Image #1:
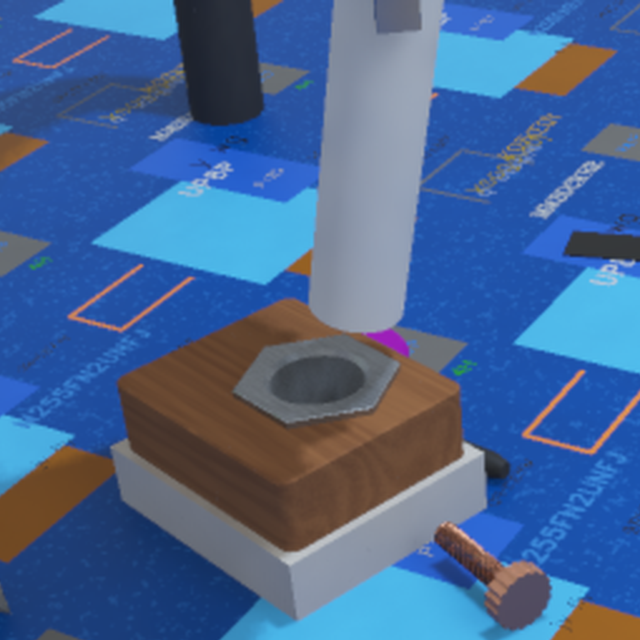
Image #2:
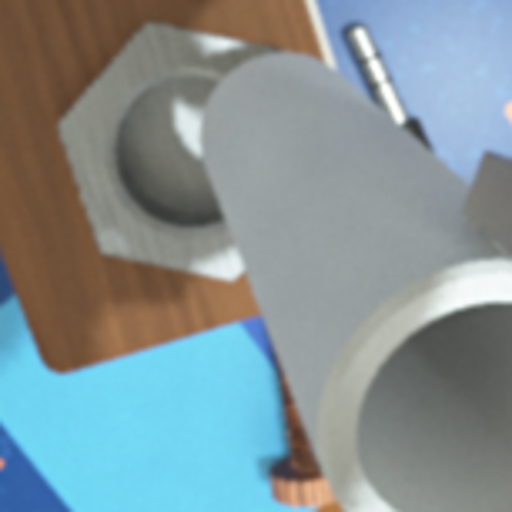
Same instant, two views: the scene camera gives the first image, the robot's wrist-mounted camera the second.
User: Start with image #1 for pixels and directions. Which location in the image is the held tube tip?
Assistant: (356, 305)
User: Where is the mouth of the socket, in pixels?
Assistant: (316, 375)
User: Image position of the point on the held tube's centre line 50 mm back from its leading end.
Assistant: (369, 184)
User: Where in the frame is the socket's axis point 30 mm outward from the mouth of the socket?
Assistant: (308, 303)
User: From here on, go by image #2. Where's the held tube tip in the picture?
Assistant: (282, 134)
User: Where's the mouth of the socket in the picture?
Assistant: (190, 153)
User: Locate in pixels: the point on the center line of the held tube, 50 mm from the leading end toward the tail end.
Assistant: (332, 205)
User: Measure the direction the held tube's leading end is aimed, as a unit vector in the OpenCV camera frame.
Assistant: [-0.13, -0.28, 0.95]
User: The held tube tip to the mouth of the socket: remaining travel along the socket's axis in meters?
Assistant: 0.020 m
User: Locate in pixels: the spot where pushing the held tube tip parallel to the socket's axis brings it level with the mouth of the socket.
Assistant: (279, 126)
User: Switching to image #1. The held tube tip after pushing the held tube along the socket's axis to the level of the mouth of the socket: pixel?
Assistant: (360, 354)
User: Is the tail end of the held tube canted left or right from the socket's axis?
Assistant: right
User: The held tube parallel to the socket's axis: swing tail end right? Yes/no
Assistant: no
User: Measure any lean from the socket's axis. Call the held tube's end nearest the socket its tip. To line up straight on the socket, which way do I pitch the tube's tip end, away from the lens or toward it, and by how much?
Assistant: Toward the lens, 5°
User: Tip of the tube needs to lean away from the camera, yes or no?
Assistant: No
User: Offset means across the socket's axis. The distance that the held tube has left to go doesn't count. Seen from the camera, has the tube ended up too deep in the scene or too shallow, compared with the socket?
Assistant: Too deep
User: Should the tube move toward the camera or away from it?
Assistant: toward
